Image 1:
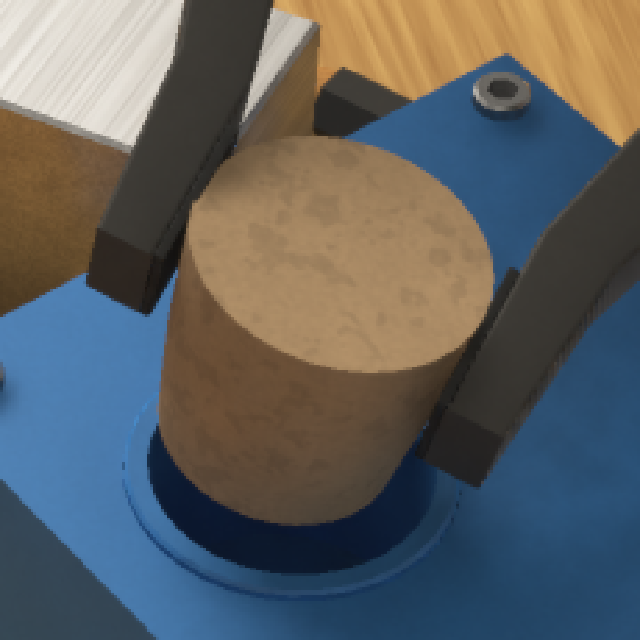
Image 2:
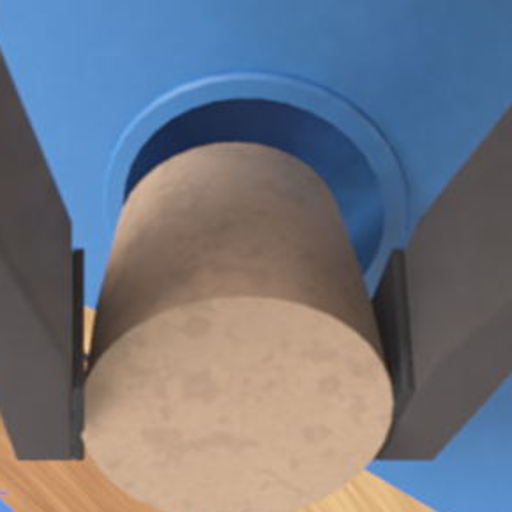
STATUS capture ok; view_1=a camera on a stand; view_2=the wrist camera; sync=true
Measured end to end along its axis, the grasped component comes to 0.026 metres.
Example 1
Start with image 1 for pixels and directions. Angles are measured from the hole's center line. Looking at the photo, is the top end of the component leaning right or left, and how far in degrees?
Right, 10°

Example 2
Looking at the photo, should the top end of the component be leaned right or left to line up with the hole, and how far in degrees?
Left, 10°

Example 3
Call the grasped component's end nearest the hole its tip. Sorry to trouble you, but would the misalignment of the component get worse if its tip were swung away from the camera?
Yes

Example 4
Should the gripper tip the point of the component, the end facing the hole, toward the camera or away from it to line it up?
Toward the camera

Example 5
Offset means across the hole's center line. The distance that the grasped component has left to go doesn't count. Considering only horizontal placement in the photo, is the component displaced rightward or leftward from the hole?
It's displaced leftward.

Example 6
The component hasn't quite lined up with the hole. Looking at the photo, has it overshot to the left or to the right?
It has overshot to the left.

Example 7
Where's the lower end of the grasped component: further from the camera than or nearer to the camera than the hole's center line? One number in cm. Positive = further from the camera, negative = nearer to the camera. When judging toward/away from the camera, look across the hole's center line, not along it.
0.06
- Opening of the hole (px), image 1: (292, 465)
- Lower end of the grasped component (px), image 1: (277, 427)
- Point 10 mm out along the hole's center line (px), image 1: (297, 395)
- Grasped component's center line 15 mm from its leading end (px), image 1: (313, 328)
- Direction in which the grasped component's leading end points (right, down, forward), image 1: [-0.15, 0.64, 0.75]
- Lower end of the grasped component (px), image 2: (227, 243)
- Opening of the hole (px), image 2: (251, 218)
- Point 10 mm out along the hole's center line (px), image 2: (236, 279)
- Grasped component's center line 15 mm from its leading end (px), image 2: (231, 339)
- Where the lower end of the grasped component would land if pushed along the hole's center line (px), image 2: (234, 216)
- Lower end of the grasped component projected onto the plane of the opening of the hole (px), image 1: (275, 459)

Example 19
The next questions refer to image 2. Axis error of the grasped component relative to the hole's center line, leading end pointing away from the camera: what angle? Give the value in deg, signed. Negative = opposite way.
2

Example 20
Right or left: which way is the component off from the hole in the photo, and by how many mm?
Left, 1.8 mm
